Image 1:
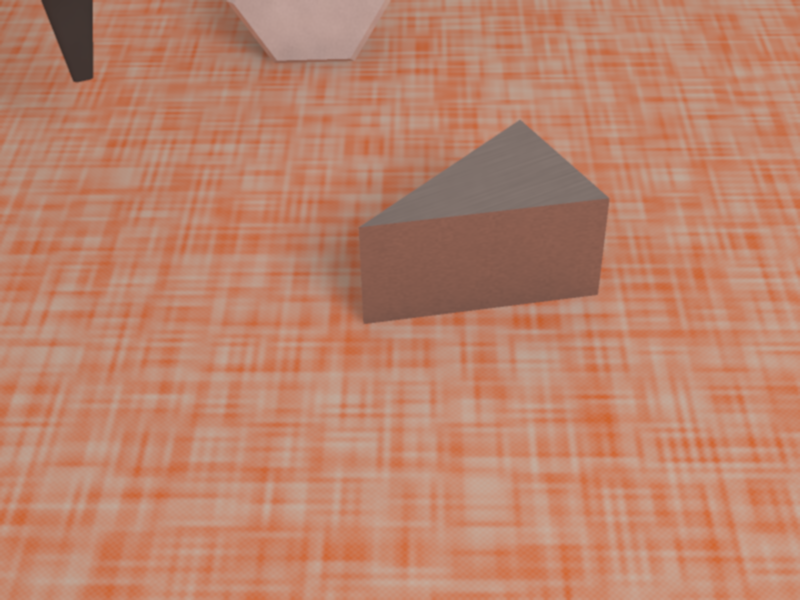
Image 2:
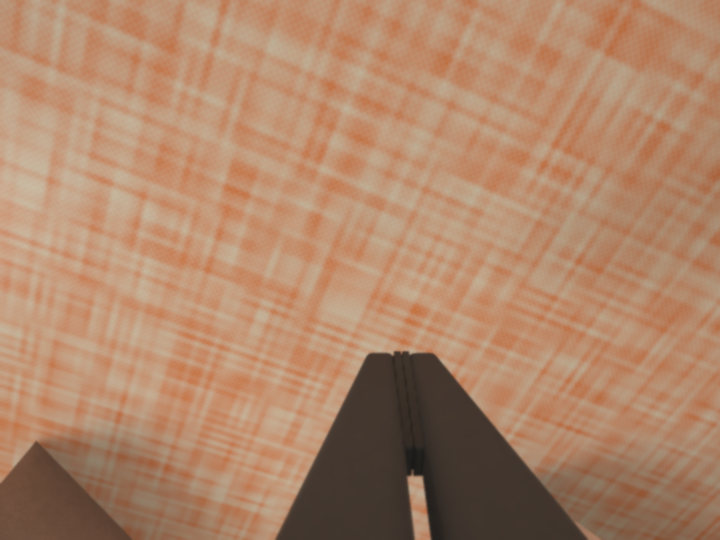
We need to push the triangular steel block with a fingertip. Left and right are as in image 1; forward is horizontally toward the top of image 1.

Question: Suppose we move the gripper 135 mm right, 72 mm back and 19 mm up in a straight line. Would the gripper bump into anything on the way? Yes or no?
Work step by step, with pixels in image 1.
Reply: Path of the gripper's tip: (80, 72) to (445, 131)
Height above the table: 40 mm to 59 mm
Nothing is in the way.
Answer: No
